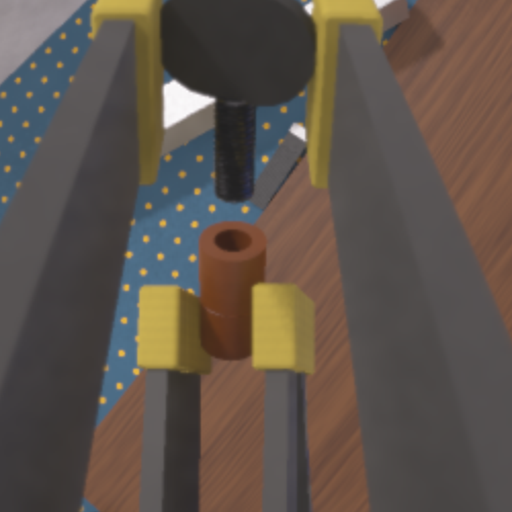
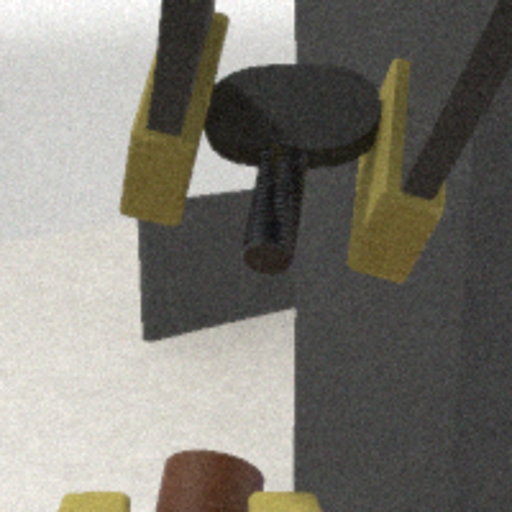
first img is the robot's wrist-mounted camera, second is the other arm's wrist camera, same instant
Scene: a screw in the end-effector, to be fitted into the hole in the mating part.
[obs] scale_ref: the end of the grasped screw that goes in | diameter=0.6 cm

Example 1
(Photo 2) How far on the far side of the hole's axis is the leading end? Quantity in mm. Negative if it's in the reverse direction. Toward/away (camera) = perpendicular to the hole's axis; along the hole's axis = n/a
-15.4
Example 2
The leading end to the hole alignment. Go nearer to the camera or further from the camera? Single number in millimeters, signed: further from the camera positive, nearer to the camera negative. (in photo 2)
15.4
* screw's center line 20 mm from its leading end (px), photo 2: (288, 135)
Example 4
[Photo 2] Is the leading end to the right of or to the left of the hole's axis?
right
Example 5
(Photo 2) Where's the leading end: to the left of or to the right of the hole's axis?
right
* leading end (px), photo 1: (234, 193)
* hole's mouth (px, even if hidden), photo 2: (214, 473)
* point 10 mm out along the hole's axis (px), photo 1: (234, 192)
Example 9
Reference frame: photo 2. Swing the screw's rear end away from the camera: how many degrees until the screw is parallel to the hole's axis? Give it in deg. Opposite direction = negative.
0
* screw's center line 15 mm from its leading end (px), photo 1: (235, 101)
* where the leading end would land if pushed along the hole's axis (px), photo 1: (231, 298)
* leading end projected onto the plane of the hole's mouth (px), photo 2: (239, 413)
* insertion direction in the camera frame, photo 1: [0.00, 0.90, 0.44]
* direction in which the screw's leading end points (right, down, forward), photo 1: [0.00, 0.90, 0.44]
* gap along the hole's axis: 20.2 mm
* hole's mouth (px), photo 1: (232, 240)
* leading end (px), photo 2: (266, 259)
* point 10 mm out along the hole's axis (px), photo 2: (228, 400)
